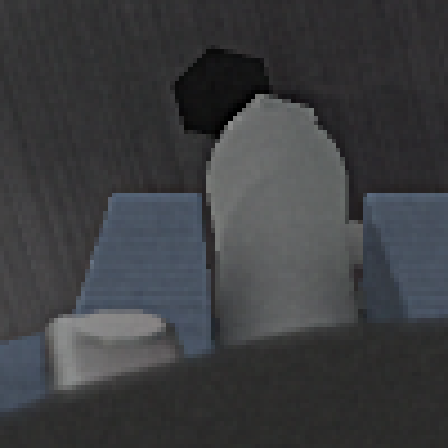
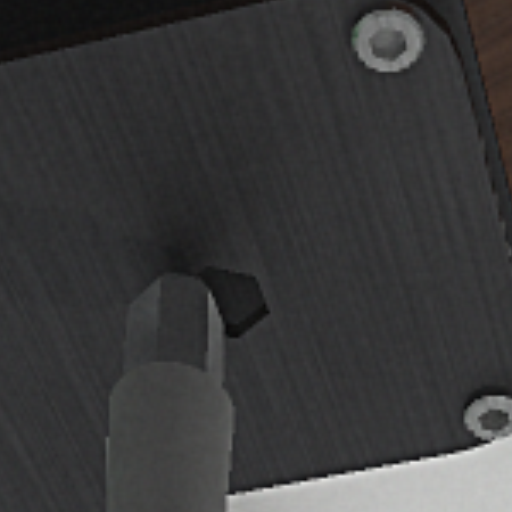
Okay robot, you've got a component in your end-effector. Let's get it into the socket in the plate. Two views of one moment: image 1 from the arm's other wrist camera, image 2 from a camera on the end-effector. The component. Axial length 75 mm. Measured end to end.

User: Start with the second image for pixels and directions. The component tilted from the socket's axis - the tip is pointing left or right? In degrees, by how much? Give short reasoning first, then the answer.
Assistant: Tip at (177, 297)
20 mm back along its center line: (170, 441)
If it were straight, that would be at (162, 440)
The difference has a component of 7.9 px right
At about 11.19 px/mm, that's 7.9 / 11.19 = 0.7 mm
Its rear end leans asin(0.7 / 20) = 2° that way, so its tip points left
Answer: left, 2°
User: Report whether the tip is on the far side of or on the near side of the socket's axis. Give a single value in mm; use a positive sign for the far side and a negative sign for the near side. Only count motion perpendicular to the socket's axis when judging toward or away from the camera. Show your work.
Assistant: The second image: tip at (177, 297), socket at (222, 303)
The first image: tip at (272, 137), socket at (224, 97)
Let g be the gap along the axis, d the offset away from the second image's camera, and s the offset to the right in the second image
s ≈ -4.5 mm
In the second image it looks -0.1 mm out along the axis: 0.64 g + 0.77 d + 0.01 s = -0.1
In the first image it looks 4.1 mm out along the axis: 0.23 g - 0.93 d - 0.27 s = 4.1
Solving: g = 2.8 mm, d = -2.4 mm
Answer: -2.4
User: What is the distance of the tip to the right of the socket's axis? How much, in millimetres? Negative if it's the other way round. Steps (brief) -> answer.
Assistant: Tip at (177, 297), socket at (222, 303)
Gap along the axis ≈ 2.8 mm
Pushed straight in, it lands at (178, 279)
Its miss has a component of 45.7 px left
Scale that way ≈ 10.17 px/mm
Offset = 45.7 / 10.17 = 4.5 mm
Answer: -4.5
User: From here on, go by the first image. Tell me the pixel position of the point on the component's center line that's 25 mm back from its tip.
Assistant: (279, 214)
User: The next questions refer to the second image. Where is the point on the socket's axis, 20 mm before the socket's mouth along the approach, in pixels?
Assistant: (212, 442)
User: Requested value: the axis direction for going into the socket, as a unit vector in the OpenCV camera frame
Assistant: [-0.01, -0.73, 0.68]
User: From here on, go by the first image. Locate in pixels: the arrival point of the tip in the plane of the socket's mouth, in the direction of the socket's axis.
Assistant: (271, 129)
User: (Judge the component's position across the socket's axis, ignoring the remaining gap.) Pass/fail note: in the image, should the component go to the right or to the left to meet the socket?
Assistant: To the left
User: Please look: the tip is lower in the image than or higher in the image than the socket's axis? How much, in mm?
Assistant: lower, 2.9 mm
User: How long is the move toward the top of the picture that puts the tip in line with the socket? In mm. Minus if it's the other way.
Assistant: 2.9
